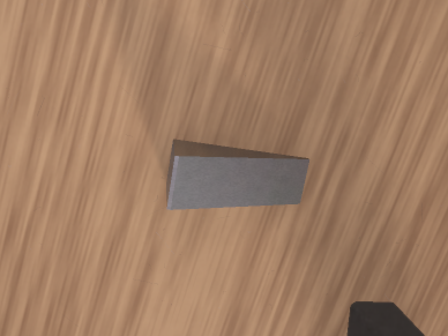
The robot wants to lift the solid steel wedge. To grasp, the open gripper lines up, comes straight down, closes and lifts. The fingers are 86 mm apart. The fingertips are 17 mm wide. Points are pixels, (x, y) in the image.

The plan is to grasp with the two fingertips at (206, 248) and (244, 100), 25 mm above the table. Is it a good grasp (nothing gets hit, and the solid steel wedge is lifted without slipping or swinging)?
Yes.
